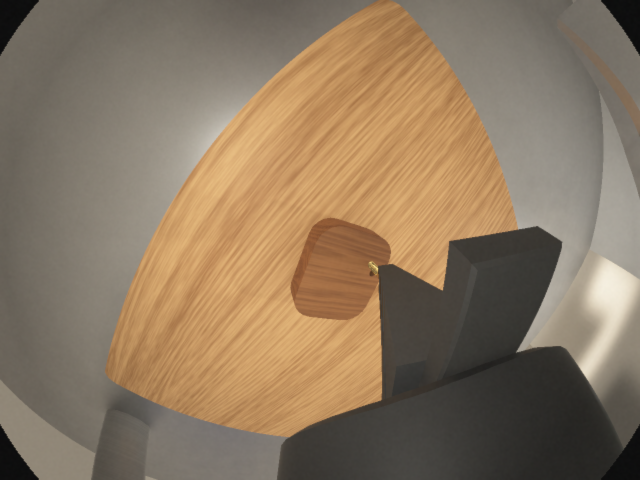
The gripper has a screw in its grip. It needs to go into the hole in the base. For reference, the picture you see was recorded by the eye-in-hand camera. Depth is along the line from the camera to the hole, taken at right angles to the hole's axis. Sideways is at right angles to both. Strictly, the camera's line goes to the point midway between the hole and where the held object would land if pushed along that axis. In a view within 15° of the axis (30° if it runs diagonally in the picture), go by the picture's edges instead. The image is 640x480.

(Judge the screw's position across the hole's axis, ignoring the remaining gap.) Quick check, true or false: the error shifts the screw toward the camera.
True
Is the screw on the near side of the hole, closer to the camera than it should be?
Yes
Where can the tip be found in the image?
(370, 264)
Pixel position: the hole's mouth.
(372, 273)
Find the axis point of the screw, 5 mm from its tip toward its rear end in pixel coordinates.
(374, 268)
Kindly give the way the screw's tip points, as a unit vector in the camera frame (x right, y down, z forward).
[-0.23, -0.35, 0.91]
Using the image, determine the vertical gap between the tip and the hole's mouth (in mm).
0.2 mm
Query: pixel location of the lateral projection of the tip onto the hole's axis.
(372, 273)
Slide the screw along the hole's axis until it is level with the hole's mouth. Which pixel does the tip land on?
(370, 264)
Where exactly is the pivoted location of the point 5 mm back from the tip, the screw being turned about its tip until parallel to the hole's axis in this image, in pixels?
(374, 268)
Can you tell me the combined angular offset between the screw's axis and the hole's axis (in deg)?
2°
